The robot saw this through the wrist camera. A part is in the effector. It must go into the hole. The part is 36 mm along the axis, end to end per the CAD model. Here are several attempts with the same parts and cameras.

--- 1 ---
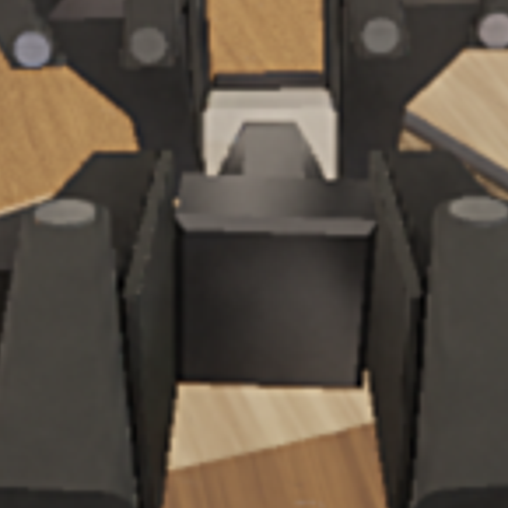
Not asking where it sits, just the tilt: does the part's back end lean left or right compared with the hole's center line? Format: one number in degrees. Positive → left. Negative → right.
0

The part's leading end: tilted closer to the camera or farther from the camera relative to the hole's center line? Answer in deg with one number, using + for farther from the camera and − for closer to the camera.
-4

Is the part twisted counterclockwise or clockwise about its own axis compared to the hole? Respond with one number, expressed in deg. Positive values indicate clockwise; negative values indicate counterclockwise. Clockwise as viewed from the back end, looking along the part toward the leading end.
3

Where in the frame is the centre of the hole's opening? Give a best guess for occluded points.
(270, 163)

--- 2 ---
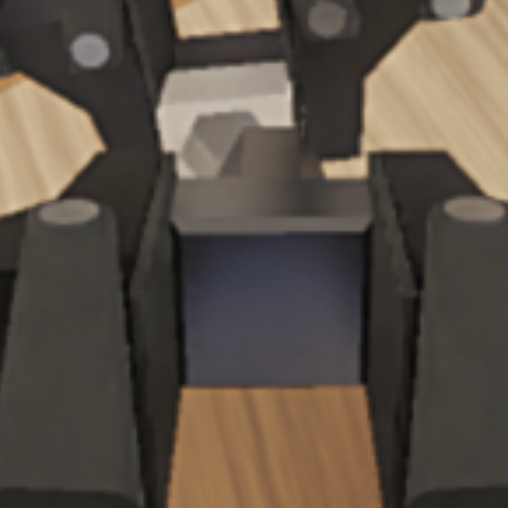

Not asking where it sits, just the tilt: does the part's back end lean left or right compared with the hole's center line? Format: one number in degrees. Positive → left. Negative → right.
-1

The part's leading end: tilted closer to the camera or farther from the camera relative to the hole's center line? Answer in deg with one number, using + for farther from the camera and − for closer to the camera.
8

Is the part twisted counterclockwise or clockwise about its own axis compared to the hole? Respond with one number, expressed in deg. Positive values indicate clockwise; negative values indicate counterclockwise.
6

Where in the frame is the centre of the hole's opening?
(229, 152)
